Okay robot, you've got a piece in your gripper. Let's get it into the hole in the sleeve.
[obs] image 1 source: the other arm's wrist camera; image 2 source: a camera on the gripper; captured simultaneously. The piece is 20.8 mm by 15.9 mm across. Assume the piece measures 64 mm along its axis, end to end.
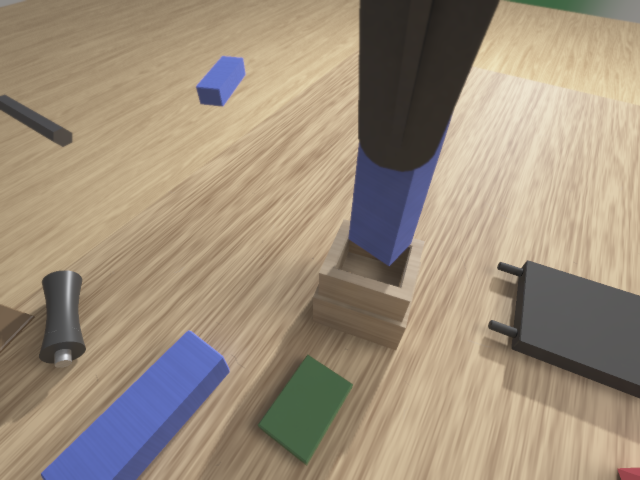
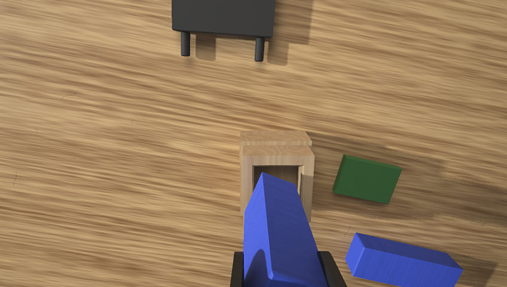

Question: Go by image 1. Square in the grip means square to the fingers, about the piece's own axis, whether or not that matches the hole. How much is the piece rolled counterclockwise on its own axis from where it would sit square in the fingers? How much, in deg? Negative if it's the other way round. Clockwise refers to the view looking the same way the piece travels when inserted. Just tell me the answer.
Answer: -22
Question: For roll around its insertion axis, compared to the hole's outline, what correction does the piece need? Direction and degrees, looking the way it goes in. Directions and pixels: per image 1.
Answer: Counterclockwise 22°
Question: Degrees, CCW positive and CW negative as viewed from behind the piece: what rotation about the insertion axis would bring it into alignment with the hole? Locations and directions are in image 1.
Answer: 22°
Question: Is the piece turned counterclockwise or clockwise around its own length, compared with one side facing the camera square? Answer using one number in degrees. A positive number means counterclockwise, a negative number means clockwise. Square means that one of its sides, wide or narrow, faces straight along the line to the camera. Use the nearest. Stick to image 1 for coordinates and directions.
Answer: -27
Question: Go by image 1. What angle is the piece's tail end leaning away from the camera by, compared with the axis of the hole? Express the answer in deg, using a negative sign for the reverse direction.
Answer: 0
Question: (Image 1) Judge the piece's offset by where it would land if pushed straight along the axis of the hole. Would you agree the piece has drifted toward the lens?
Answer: No
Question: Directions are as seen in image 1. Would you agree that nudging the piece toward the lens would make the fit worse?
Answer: No
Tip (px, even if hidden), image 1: (379, 242)
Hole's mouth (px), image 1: (373, 256)
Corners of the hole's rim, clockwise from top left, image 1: (351, 229), (410, 246), (399, 286), (335, 266)
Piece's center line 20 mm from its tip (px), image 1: (386, 207)
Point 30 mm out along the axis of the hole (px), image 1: (384, 204)
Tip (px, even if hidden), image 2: (269, 197)
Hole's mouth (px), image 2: (277, 193)
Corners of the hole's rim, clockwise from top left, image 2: (253, 166), (302, 166), (300, 219), (253, 219)
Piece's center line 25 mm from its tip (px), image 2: (273, 227)
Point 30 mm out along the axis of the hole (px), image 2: (284, 229)
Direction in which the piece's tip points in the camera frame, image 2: [-0.01, -0.28, 0.96]
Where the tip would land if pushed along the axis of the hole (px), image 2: (268, 192)
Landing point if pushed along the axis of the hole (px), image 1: (377, 249)
